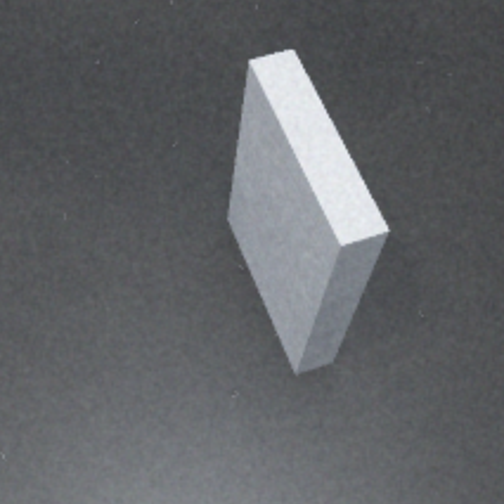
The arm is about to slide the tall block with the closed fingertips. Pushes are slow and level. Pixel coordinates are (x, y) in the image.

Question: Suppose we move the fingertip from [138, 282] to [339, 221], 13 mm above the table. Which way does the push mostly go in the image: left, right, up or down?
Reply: right

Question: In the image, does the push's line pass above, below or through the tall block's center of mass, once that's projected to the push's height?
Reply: Above it

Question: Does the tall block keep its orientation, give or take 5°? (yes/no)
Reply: no
